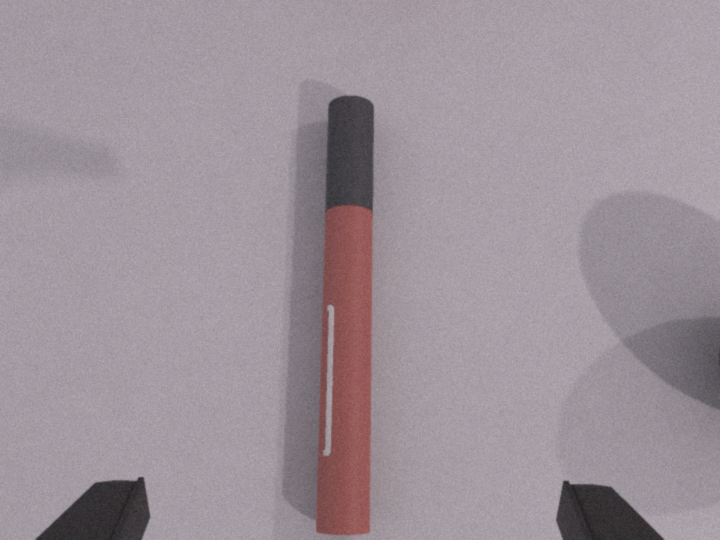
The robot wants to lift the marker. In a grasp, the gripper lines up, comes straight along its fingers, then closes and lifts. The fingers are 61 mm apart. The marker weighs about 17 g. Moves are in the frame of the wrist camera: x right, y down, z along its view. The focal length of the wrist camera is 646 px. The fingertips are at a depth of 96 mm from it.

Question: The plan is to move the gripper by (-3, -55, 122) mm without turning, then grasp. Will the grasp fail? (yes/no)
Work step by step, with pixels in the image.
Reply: Open fingertips: (258, 206) and (439, 208)
Their height above the table: 8 mm
Way in: clear.
The fingers overlap it by 13 mm from their tips.
Width at the pads: 15 mm
Once gripped, the pads press on it head-on.
Weight: about 17 g
Center of mass: (347, 299)
The pads can hold that.
Answer: no

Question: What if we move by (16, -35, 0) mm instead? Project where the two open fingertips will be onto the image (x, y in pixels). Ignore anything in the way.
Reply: (255, 257) and (666, 261)

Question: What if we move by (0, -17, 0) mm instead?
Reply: (147, 382) and (559, 386)
